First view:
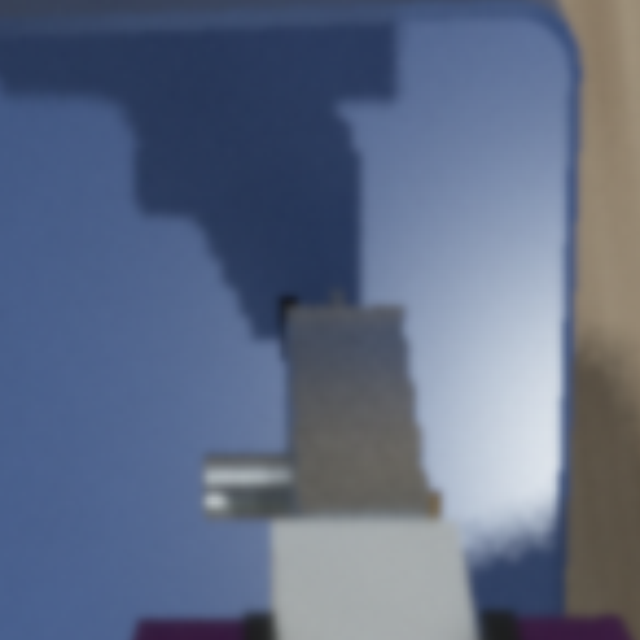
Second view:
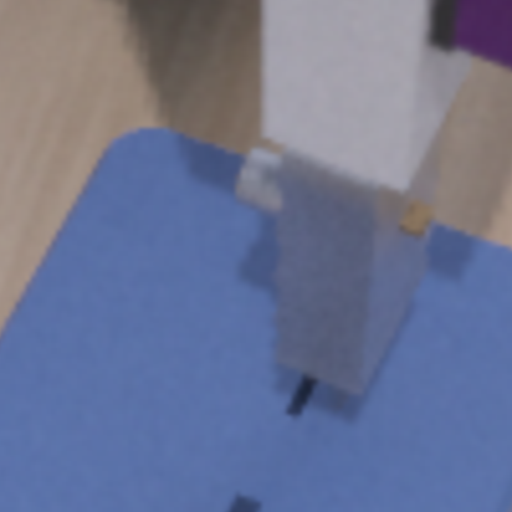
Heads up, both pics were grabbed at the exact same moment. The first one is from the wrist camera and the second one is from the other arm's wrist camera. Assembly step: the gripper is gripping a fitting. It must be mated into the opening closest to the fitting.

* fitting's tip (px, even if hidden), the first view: x=336, y=313
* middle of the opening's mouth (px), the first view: x=289, y=328
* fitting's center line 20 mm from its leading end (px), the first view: x=348, y=446
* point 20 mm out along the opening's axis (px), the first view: x=290, y=436
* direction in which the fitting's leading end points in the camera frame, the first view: [-0.02, -0.60, 0.80]
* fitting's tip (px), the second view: x=344, y=393
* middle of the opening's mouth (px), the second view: x=303, y=393
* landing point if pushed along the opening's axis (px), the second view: x=344, y=395
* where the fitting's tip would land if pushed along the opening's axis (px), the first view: x=336, y=311
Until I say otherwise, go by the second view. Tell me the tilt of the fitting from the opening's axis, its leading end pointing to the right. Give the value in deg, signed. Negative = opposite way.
+1
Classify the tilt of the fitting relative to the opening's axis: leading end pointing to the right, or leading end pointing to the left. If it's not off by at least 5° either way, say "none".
none
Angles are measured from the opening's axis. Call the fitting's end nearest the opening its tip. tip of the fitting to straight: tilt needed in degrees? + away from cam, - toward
-6°
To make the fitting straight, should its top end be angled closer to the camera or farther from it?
It should be angled farther from the camera.
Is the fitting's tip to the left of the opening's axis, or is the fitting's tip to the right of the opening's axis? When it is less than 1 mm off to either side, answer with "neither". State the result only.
right
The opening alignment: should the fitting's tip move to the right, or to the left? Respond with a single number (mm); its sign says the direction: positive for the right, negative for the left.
-3.8
